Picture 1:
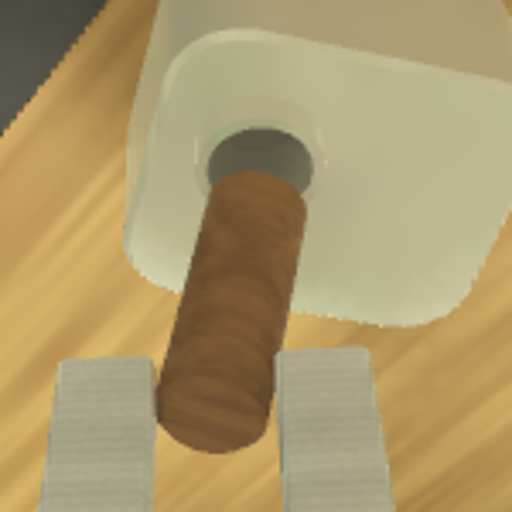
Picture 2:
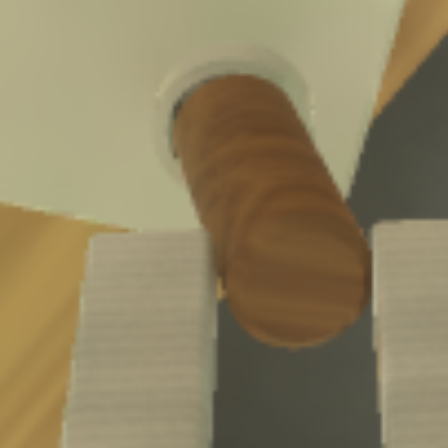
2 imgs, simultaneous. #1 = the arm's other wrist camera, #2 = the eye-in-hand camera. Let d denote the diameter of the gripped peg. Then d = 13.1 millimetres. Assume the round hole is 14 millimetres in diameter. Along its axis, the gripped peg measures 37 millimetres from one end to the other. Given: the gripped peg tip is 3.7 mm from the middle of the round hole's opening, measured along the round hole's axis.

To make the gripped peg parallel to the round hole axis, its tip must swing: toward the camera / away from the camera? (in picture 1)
away

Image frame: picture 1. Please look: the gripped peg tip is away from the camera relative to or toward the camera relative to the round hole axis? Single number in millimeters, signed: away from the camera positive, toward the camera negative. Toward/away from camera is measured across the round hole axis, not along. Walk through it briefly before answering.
Picture 1: tip at (258, 202), round hole at (260, 170)
Picture 2: tip at (234, 128), round hole at (233, 133)
Let g be the gap along the axis, d the offset away from picture 1's camera, and s the offset to the right in picture 1
s ≈ -0.5 mm
In picture 1 it looks 4.1 mm out along the axis: 0.62 g + 0.78 d = 4.1
In picture 2 it looks -0.5 mm out along the axis: 0.43 g - 0.89 d + 0.15 s = -0.5
Solving: g = 3.7 mm, d = 2.3 mm
Final answer: 2.3

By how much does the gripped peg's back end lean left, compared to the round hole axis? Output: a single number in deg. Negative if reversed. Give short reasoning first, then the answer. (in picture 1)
Tip at (258, 202)
30 mm back along its center line: (218, 377)
If it were straight, that would be at (270, 370)
The difference has a component of 52.1 px left
At about 8.76 px/mm, that's 52.1 / 8.76 = 5.9 mm
Its back end leans asin(5.9 / 30) = 11° that way, so its tip points right
Final answer: 11
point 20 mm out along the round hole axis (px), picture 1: (267, 274)
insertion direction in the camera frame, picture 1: [-0.05, -0.68, 0.74]
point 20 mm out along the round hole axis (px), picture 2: (226, 222)
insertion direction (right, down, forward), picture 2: [-0.03, -0.43, 0.90]
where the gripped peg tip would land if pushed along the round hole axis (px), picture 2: (235, 113)
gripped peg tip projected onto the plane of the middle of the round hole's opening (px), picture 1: (257, 184)
